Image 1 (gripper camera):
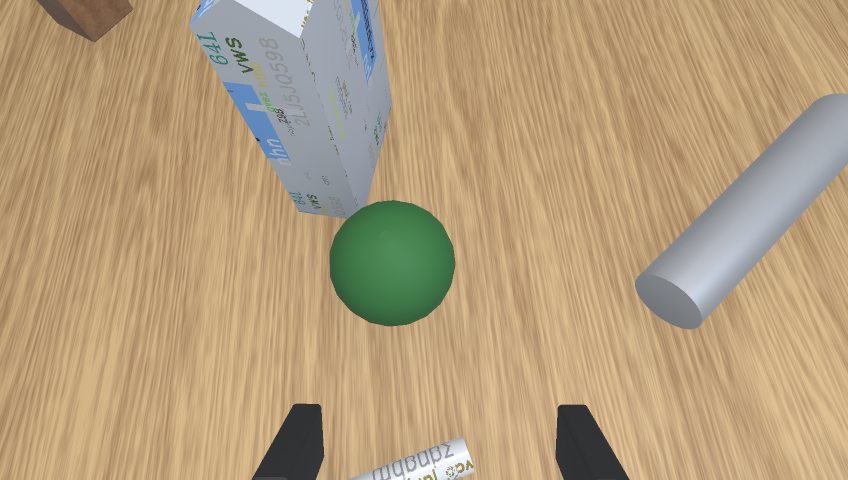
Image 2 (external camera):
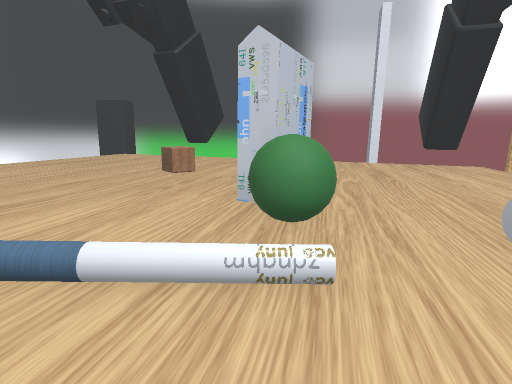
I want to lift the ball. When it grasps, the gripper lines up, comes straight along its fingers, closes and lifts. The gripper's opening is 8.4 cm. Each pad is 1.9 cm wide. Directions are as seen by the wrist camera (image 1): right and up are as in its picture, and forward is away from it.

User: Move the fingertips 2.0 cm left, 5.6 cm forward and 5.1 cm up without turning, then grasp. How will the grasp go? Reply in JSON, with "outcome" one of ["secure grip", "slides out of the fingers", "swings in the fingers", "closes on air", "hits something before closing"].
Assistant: {"outcome": "secure grip"}
